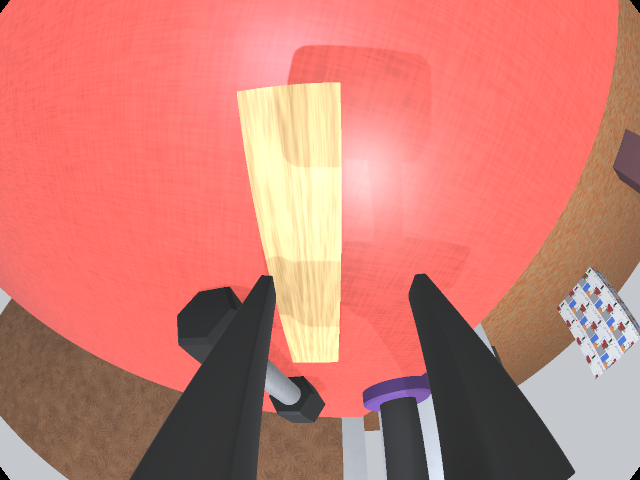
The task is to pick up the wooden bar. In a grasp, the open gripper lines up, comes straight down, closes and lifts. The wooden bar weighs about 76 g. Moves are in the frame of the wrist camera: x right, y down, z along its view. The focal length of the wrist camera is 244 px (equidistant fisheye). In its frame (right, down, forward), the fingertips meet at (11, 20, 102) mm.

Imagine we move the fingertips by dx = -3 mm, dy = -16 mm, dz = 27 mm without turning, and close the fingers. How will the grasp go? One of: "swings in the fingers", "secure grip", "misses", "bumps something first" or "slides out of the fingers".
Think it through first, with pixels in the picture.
Open fingertips: (278, 247) and (389, 247)
Their height above the table: 3 mm
Way in: a finger hits the wooden bar at (265, 258).
Answer: bumps something first
